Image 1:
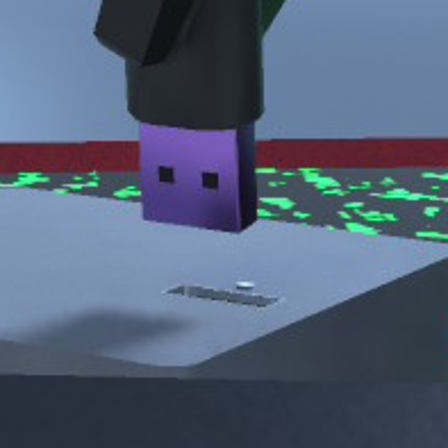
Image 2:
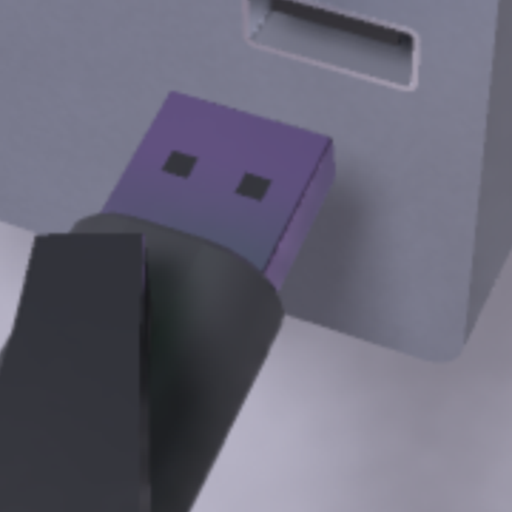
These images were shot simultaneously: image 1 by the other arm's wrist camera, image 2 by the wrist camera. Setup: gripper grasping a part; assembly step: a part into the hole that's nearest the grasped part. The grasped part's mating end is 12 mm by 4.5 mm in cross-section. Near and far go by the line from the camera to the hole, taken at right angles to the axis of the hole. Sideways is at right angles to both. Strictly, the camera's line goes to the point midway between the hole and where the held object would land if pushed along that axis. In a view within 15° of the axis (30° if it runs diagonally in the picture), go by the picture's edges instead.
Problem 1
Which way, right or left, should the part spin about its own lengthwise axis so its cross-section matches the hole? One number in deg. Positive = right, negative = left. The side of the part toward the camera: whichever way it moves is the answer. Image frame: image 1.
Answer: 0
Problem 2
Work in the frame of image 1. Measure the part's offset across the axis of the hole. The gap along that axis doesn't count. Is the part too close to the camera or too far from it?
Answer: Too close
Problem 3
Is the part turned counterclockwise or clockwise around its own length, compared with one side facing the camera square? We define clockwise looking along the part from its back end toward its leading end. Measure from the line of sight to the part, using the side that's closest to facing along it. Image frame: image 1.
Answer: Clockwise
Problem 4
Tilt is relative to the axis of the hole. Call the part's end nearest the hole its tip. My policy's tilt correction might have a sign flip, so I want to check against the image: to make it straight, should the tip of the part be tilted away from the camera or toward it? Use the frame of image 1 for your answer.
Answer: The tip should be tilted toward the camera.
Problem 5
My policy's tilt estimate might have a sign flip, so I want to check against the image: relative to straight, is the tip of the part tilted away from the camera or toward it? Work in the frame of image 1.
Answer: The tip is tilted away from the camera.
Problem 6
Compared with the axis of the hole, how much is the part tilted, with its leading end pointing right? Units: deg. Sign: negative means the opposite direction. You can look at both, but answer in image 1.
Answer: +4
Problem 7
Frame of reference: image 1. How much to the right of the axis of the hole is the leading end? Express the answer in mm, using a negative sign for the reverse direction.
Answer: -3
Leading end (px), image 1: (200, 221)
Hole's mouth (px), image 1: (223, 296)
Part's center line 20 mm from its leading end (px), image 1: (193, 42)
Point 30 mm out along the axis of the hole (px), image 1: (233, 22)
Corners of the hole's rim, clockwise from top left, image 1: (163, 292), (184, 284), (283, 299), (263, 307)
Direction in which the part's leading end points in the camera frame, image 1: [0.05, 0.93, 0.36]
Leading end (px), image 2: (254, 131)
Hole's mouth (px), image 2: (329, 37)
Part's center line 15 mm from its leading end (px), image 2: (160, 306)
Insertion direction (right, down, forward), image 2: [0.39, -0.68, 0.62]
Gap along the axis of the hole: 8 mm
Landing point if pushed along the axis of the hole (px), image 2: (303, 55)
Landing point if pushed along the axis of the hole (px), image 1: (197, 297)
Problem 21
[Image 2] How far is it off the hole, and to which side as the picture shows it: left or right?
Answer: 1 mm to the left
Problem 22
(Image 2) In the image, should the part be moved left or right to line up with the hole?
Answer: Right
